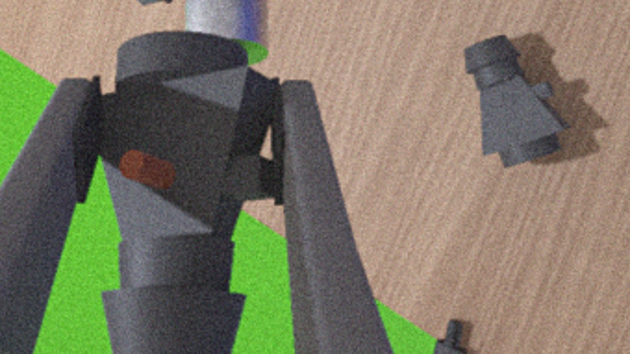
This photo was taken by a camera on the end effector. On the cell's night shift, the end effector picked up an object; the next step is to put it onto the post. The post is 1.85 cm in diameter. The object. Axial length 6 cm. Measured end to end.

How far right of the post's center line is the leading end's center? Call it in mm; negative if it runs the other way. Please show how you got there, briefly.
Leading end at [182, 54], post at [226, 53]
Gap along the axis ≈ 1.4 mm
Pushed straight on, it lands at [183, 48]
Its miss has a component of 43.2 px left
Scale that way ≈ 4.62 px/mm
Offset = 43.2 / 4.62 = 9.4 mm
So: -9.4
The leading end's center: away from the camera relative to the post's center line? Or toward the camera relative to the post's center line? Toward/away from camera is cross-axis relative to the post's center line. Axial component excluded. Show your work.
Leading end at [182, 54], post at [226, 53]
Gap along the axis ≈ 1.4 mm
Pushed straight on, it lands at [183, 48]
Its miss has a component of 3.9 px toward the camera
Scale that way ≈ 1.63 px/mm
Offset = 3.9 / 1.63 = 2.4 mm
So: toward
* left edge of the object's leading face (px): [117, 53]
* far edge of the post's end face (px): [224, 67]
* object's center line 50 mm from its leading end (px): [173, 303]
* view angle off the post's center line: 69°
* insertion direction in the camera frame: [0.02, -0.91, 0.41]
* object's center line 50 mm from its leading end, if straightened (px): [173, 303]
